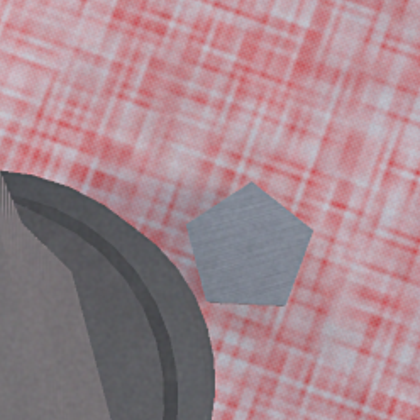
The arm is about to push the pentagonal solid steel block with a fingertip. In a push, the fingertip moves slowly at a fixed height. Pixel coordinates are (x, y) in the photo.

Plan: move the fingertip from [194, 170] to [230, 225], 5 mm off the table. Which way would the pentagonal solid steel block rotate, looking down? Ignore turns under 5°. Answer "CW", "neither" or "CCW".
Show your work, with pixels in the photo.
In the photo, it goes mostly down.
The center of mass is at [249, 252].
The push's line passes through the center of mass.
Pushing down, through the center of mass, slides it with almost no turn.
Answer: neither
